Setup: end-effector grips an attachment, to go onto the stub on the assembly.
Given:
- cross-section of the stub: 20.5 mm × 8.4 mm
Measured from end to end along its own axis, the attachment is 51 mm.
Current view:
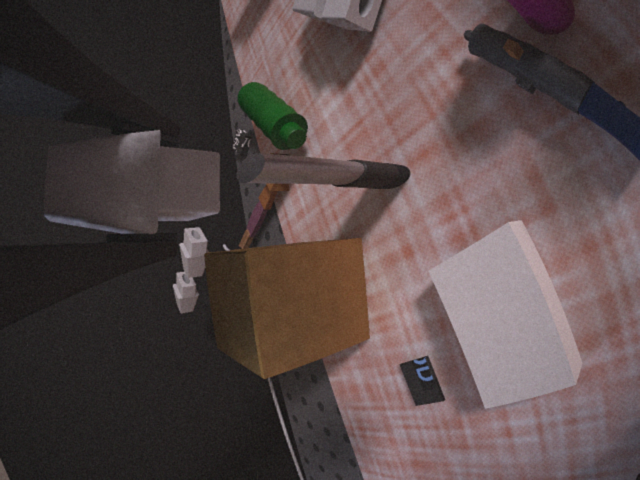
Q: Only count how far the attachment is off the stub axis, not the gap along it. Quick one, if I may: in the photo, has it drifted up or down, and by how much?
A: Down, 7.0 mm
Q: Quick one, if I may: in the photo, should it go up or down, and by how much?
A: Up, 7.0 mm
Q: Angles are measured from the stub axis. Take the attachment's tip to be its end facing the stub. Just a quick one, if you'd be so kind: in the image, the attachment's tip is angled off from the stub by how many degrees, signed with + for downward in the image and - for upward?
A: +4°
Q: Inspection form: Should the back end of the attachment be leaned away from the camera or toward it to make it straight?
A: The back end should be leaned 3° away from the camera.
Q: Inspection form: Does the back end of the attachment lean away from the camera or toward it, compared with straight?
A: The back end leans 3° toward the camera.
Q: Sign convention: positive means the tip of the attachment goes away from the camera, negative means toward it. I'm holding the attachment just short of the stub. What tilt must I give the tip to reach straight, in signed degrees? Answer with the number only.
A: -3
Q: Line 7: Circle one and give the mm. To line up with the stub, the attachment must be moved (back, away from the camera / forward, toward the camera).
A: Forward, toward the camera, 12.3 mm
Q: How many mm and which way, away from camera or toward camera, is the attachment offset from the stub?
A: 12.3 mm away from the camera.
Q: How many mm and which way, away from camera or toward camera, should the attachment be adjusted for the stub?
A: 12.3 mm toward the camera.
